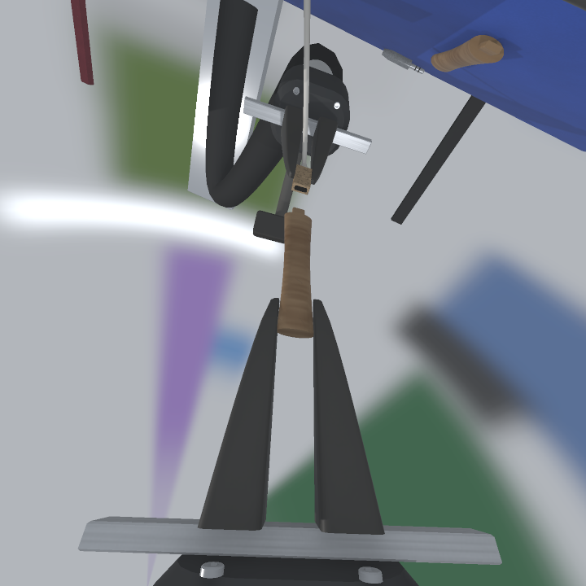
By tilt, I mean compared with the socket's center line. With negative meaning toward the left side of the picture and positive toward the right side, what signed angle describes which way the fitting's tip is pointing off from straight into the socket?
-3.7°
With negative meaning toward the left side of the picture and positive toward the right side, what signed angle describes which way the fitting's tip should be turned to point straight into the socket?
+3.7°
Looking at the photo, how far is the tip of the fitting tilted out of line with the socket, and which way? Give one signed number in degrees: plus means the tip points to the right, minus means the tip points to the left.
-3.7°
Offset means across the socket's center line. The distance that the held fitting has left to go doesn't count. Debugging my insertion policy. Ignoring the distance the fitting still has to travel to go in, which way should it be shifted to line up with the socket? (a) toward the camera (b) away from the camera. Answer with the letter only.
b
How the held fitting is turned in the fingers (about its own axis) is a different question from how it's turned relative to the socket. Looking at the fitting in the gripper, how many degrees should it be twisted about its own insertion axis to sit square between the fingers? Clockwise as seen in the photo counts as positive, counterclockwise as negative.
-15.8°
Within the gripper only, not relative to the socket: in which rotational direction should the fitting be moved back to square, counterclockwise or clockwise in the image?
Counterclockwise
